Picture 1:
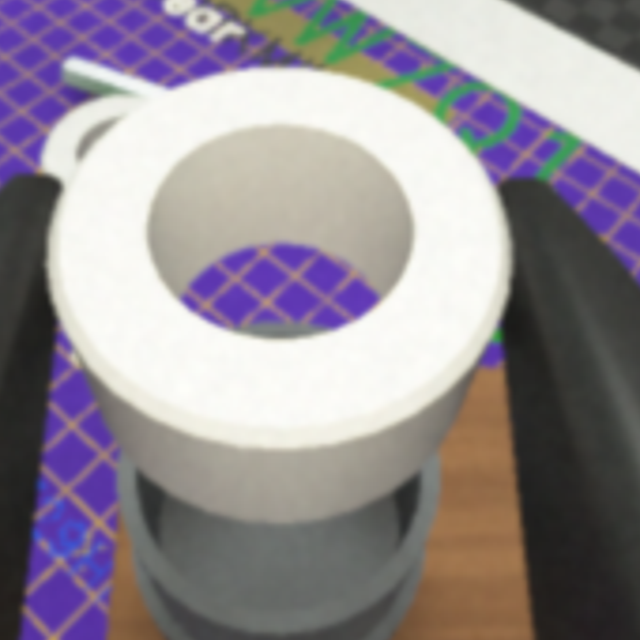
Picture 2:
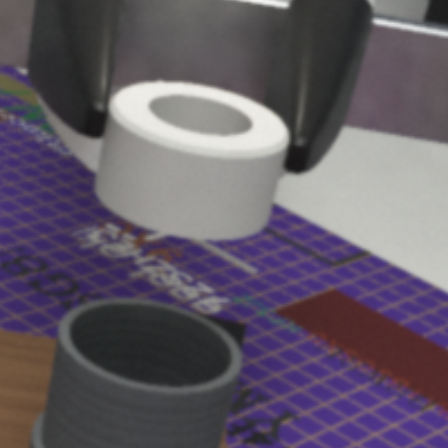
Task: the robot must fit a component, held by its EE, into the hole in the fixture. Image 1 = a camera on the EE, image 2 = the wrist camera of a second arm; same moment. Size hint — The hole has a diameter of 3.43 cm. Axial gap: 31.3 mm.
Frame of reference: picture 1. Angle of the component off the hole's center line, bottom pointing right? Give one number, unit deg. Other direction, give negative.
0

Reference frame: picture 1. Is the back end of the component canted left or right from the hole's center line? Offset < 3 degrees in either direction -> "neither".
neither

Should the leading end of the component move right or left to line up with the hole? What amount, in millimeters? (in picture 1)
0.0 mm

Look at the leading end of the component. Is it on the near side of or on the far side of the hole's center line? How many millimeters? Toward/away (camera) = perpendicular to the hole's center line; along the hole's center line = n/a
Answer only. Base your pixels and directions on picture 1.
Far side, 0.1 mm

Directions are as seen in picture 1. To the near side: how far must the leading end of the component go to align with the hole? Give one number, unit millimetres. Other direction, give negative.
+0.1

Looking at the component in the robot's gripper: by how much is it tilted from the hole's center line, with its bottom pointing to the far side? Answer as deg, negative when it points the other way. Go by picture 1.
0

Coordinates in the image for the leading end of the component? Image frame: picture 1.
(280, 333)

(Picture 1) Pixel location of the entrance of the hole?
(279, 461)

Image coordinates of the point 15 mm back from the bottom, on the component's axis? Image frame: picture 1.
(280, 235)

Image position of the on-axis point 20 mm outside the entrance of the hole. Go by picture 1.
(280, 388)

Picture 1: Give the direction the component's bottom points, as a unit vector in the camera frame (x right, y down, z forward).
[-0.02, 0.56, 0.83]

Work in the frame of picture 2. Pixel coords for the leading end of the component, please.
(181, 200)

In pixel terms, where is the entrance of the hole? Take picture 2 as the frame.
(150, 343)

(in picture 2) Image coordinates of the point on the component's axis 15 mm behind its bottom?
(198, 123)

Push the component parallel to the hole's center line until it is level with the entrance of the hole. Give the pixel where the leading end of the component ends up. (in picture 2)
(150, 343)

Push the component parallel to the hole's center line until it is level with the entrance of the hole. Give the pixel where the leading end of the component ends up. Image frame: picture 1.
(279, 460)
